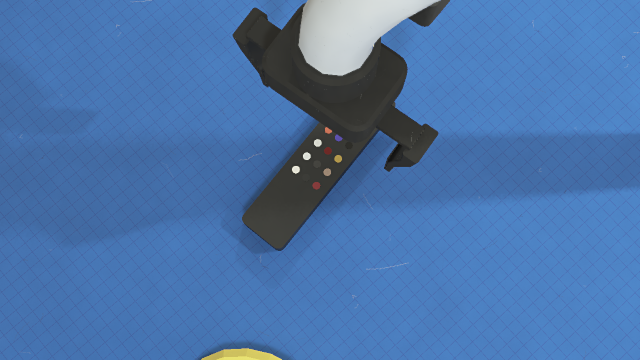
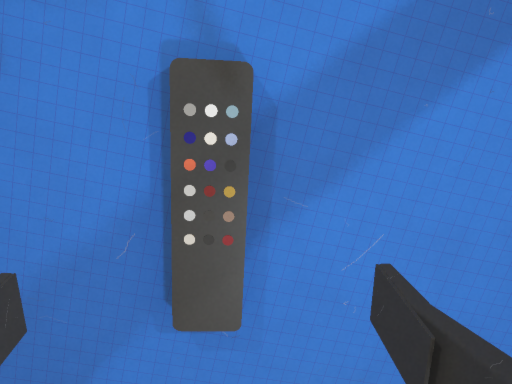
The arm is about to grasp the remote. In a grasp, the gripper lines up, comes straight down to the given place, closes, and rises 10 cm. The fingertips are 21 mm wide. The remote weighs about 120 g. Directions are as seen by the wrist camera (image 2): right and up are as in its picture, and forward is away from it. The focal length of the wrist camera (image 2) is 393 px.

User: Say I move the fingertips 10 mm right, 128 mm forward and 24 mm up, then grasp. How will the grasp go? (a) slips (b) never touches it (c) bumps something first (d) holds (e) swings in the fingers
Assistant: d

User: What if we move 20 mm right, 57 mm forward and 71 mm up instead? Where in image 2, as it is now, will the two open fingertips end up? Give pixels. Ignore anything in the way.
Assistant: (141, 110) and (379, 110)
